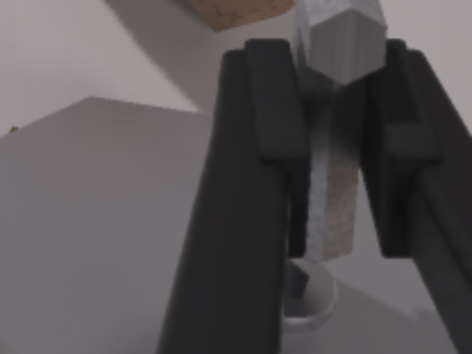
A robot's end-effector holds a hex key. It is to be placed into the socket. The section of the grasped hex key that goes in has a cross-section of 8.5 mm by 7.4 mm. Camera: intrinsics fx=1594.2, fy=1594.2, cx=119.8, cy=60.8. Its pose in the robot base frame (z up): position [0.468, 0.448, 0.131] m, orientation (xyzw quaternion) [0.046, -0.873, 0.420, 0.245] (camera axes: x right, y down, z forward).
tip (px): (316, 244)
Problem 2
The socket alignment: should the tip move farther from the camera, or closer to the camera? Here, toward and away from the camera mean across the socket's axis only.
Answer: closer
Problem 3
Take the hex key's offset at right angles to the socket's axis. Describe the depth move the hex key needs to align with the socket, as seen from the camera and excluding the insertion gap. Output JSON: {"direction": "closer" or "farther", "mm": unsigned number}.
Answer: {"direction": "closer", "mm": 2.6}
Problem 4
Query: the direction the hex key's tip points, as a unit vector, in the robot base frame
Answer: [-0.44, 0.20, -0.88]
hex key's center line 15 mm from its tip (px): (324, 129)
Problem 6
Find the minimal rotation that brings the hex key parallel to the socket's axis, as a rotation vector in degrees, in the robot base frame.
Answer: [-5, -13, 0]
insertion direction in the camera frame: [-0.24, 0.83, 0.51]
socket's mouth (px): (274, 274)
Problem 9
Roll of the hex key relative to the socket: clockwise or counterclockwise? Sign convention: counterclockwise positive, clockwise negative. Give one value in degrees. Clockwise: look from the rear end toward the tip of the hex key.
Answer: +17
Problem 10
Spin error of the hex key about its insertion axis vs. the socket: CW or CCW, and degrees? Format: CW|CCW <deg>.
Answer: CCW 17
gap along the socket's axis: 4.0 mm
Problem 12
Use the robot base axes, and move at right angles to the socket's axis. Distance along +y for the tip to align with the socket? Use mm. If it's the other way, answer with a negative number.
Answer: +0.9
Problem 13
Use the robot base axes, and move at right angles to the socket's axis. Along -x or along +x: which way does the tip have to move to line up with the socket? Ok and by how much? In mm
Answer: 3.9 mm +x
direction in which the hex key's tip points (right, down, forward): [0.00, 0.88, 0.48]
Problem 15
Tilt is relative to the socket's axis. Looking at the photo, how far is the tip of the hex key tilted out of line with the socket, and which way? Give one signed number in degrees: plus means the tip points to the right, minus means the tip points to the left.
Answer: 14°
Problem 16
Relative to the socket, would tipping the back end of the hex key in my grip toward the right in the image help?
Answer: Yes
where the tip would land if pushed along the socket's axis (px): (305, 272)
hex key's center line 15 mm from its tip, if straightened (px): (358, 136)
